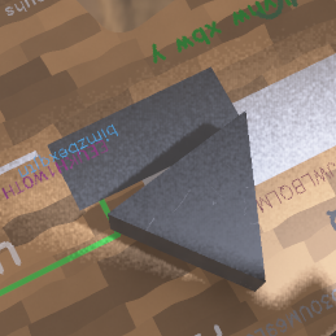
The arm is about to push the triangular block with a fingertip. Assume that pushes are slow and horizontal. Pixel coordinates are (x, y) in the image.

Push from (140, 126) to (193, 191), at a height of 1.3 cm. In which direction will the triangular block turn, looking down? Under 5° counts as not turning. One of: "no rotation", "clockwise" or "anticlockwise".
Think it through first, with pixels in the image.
In the image, it goes mostly down.
The center of mass is at (203, 209).
The push's line passes through the center of mass.
Pushing down, through the center of mass, slides it with almost no turn.
Answer: no rotation
